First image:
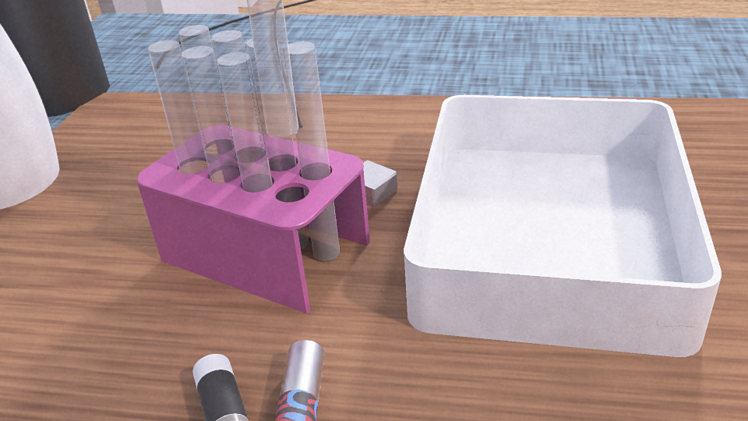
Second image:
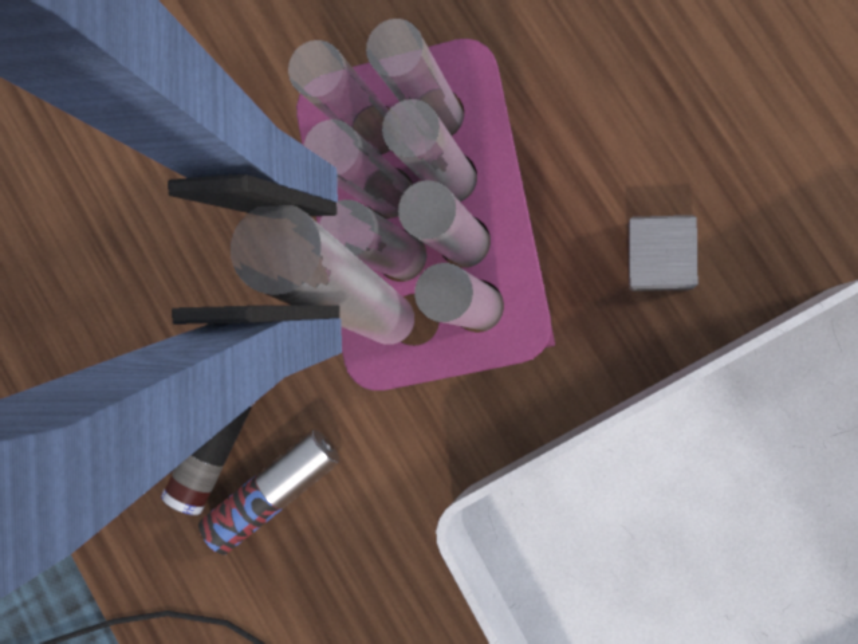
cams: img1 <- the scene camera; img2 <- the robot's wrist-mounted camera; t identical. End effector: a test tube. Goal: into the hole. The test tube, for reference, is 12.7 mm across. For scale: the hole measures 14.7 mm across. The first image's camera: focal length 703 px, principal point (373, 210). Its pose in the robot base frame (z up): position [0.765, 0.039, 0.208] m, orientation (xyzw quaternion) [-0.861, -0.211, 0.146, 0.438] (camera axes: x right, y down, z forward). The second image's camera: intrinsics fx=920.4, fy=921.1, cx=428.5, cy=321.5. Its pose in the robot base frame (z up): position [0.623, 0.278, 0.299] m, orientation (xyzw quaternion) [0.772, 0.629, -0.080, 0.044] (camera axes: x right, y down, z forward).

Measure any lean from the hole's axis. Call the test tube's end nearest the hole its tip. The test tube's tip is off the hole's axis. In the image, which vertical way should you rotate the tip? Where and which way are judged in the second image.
Up
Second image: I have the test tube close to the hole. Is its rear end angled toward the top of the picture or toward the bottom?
Top
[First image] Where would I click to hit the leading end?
(282, 132)
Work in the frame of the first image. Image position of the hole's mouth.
(291, 192)
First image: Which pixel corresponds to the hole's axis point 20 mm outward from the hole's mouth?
(285, 151)
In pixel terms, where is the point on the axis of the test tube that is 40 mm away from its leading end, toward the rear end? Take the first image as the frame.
(269, 32)
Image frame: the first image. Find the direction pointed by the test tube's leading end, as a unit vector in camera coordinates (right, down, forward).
[0.06, 0.87, 0.50]
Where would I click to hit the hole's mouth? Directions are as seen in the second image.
(413, 319)
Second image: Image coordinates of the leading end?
(389, 319)
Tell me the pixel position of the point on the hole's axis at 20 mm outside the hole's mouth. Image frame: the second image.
(398, 316)
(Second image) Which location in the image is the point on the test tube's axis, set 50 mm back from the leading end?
(351, 295)
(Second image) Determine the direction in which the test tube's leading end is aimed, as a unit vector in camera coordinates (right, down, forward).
[0.11, 0.09, 0.99]
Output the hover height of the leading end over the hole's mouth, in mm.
29.1 mm
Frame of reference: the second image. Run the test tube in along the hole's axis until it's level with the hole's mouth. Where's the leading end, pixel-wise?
(412, 322)
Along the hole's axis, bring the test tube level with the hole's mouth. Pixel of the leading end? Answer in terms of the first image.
(292, 193)
